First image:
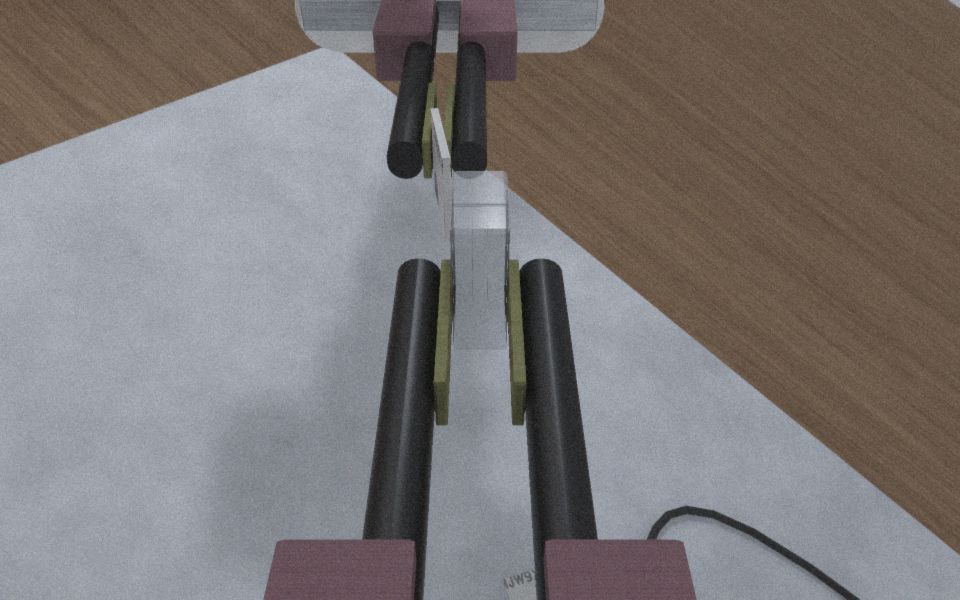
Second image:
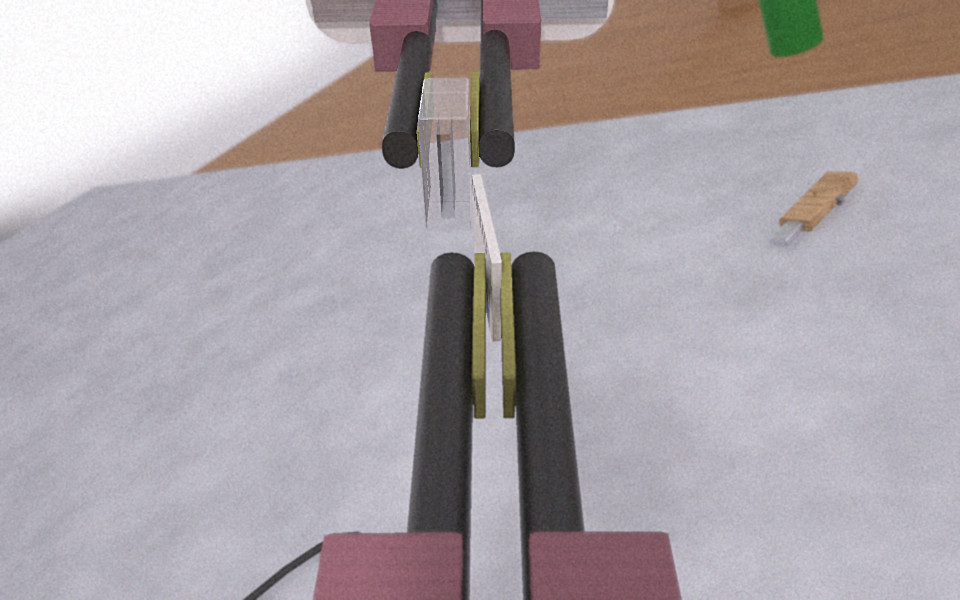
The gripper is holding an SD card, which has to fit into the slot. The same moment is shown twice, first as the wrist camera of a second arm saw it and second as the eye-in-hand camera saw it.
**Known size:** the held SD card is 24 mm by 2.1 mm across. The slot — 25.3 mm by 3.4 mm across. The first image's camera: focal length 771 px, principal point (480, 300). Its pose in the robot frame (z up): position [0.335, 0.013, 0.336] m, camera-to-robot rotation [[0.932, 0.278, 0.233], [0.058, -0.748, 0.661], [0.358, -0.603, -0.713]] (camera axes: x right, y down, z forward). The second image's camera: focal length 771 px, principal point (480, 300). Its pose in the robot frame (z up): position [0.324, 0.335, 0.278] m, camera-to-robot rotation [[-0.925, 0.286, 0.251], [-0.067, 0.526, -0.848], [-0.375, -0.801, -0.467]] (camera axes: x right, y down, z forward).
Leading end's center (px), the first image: (447, 200)
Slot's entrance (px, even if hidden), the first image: (479, 232)
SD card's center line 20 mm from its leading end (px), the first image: (439, 165)
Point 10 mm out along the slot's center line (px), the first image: (479, 209)
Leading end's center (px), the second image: (477, 214)
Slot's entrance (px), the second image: (445, 177)
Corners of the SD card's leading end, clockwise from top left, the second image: (471, 174), (480, 173), (482, 251), (473, 252)
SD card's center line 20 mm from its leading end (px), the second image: (488, 267)
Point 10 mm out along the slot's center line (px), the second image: (444, 198)
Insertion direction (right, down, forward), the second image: [0.01, -0.65, 0.76]
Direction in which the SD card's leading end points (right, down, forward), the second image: [-0.14, -0.69, 0.72]
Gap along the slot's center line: 16 mm
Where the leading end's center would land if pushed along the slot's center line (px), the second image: (477, 180)
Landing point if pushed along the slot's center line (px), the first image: (445, 235)
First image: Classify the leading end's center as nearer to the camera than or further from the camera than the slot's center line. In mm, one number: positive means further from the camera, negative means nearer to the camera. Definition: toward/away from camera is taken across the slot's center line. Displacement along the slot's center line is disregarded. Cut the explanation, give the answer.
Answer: 1
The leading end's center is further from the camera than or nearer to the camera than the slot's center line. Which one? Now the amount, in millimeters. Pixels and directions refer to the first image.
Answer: 1 mm further
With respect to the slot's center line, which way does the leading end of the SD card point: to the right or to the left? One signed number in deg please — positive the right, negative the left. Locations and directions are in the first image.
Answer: 7.9
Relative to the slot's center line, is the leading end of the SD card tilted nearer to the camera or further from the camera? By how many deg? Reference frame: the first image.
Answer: 3.9 degrees nearer
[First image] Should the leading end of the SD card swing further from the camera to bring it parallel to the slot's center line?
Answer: Yes
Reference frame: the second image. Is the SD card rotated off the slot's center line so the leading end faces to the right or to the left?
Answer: Left
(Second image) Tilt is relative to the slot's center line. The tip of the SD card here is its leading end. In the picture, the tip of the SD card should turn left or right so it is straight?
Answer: right
